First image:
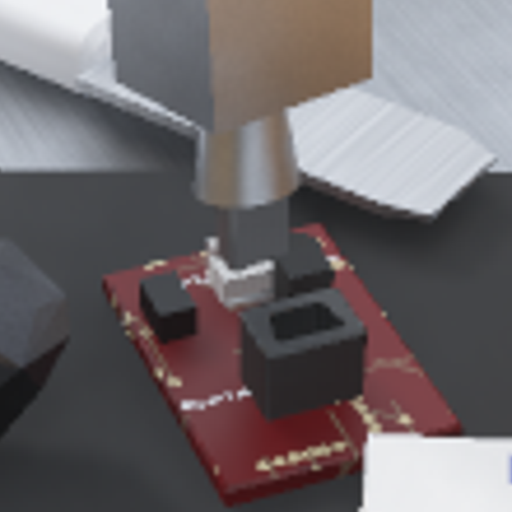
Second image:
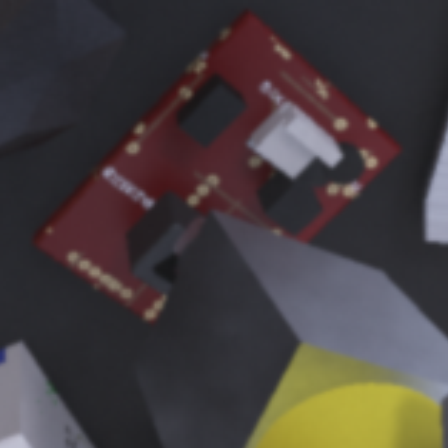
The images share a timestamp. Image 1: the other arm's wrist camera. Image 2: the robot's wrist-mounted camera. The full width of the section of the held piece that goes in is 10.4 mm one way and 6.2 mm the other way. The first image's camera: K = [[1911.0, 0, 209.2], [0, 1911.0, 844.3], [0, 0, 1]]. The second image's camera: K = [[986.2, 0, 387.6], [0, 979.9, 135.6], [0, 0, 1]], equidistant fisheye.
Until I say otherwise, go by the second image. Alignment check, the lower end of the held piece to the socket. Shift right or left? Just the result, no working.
Left
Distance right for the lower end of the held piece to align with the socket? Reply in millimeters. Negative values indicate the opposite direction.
-4.5
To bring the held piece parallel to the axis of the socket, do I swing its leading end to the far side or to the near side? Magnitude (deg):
5 deg to the near side
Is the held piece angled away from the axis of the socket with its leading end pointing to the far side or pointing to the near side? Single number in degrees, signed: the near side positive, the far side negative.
-5
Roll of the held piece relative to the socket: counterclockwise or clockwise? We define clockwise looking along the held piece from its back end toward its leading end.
Counterclockwise
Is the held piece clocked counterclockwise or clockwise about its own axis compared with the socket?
Counterclockwise
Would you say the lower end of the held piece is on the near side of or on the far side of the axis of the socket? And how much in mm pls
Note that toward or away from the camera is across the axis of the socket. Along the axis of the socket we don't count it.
9.1 mm to the near side
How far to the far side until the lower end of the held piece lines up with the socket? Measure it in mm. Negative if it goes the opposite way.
9.1
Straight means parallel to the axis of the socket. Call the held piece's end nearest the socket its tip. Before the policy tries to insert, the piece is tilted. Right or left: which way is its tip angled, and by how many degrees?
Left, 8 degrees
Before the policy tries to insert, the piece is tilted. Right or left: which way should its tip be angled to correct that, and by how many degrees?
Right, 8 degrees
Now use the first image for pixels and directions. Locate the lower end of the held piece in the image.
(250, 255)
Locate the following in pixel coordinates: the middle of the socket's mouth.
(303, 320)
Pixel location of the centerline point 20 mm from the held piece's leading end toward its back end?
(244, 117)
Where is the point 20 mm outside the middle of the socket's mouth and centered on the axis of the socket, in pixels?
(307, 198)
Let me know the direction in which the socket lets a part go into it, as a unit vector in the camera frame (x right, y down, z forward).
[0.01, 0.60, 0.80]
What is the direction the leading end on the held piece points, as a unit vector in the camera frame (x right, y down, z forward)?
[0.06, 0.72, 0.69]
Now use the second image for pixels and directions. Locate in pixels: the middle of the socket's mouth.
(188, 274)
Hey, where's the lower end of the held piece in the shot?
(210, 241)
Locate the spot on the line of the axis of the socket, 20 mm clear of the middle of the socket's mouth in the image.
(205, 349)
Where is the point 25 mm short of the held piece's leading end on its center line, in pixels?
(259, 318)
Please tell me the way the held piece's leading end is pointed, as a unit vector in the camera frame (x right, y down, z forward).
[-0.41, -0.31, 0.86]
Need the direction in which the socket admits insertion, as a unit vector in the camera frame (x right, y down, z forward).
[-0.29, -0.42, 0.86]
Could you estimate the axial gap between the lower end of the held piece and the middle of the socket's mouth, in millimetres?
6.2
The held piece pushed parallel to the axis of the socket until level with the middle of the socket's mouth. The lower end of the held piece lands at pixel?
(204, 220)
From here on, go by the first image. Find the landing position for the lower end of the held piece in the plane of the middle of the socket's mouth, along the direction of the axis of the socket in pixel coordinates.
(250, 291)
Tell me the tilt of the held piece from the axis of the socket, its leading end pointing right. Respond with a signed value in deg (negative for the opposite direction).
3
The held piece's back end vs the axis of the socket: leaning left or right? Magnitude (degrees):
3 deg left
